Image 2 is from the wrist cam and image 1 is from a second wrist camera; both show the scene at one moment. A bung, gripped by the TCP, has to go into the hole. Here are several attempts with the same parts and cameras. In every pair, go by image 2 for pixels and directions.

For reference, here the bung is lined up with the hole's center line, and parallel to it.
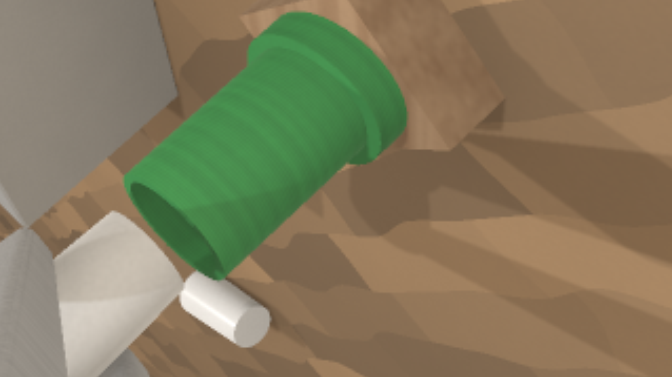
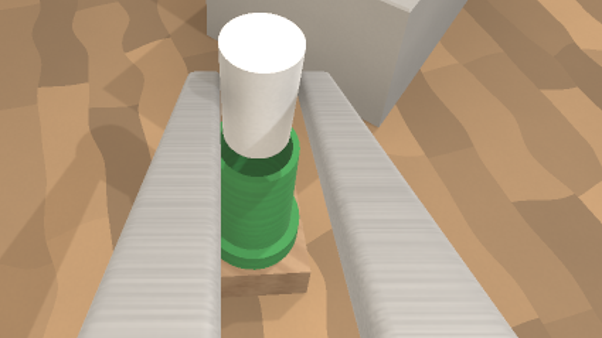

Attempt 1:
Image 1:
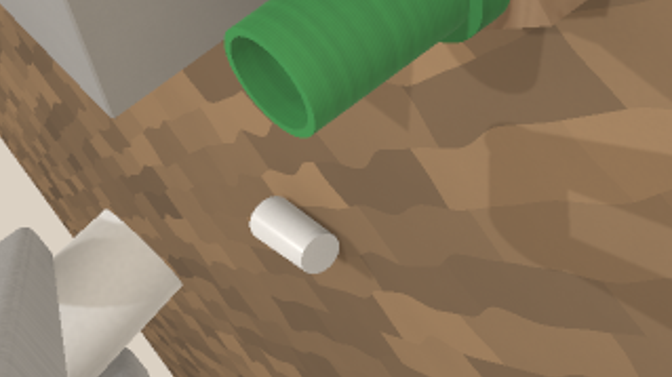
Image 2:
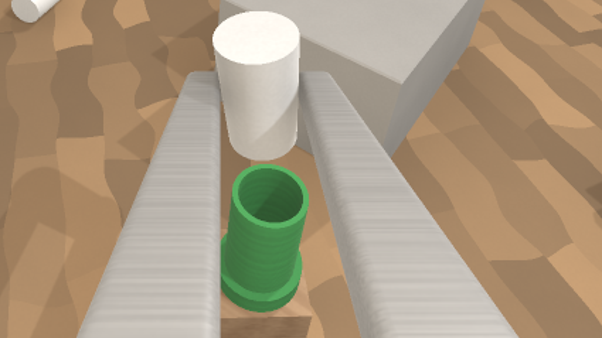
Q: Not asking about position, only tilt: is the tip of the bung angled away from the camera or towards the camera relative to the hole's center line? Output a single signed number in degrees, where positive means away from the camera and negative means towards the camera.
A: 2
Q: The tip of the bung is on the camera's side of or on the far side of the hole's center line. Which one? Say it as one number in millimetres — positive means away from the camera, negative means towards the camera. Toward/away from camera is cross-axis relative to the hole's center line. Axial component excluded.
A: -8.2

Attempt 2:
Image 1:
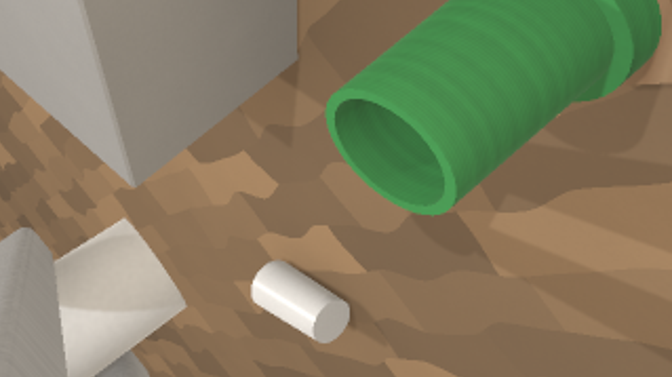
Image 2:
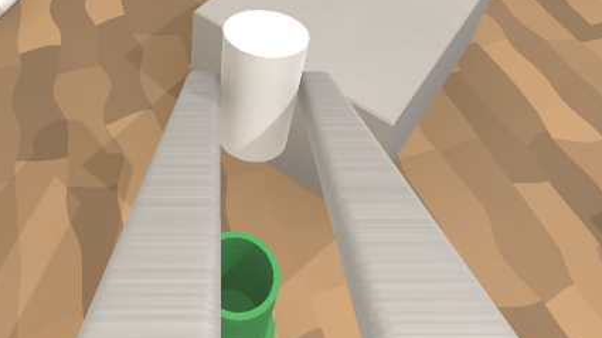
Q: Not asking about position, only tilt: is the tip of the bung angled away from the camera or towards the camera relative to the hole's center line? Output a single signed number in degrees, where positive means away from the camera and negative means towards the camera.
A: -10
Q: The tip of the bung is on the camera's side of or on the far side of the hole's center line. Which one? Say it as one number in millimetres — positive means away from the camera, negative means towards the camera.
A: 14.0
